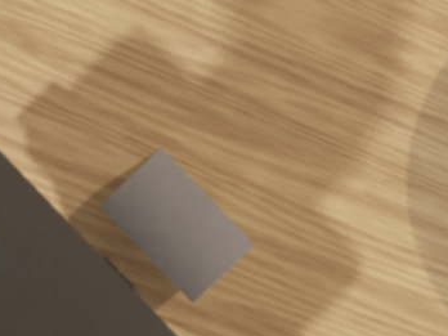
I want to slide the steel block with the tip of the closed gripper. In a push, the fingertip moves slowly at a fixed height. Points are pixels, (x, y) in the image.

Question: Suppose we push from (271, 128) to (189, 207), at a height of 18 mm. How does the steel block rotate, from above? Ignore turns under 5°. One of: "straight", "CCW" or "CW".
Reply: straight
